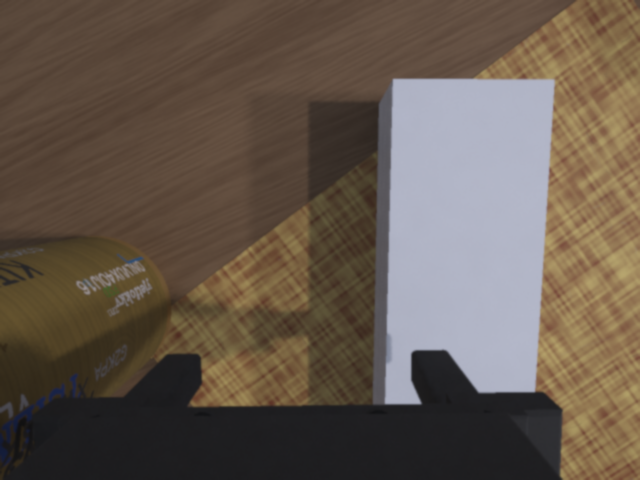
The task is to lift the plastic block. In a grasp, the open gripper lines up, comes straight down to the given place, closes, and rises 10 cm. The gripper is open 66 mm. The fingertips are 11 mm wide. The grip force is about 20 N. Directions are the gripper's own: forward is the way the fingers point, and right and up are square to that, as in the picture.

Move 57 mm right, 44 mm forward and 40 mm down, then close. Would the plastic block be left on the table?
No.

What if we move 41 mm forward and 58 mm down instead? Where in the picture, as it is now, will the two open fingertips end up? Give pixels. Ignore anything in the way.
(237, 461) and (392, 460)
